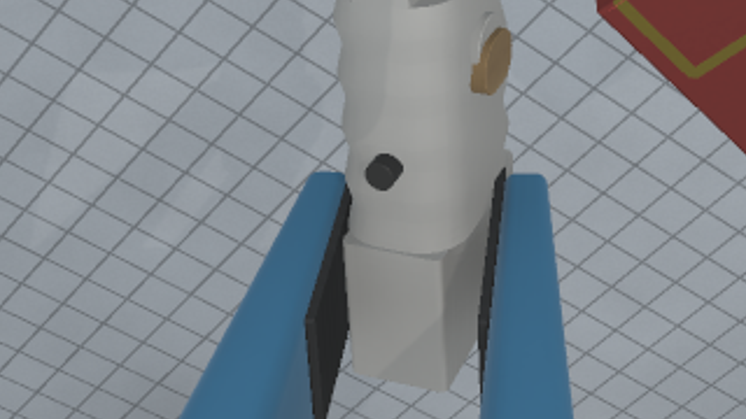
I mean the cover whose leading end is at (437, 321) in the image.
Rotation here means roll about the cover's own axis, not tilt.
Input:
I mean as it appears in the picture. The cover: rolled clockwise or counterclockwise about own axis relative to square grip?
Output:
Clockwise
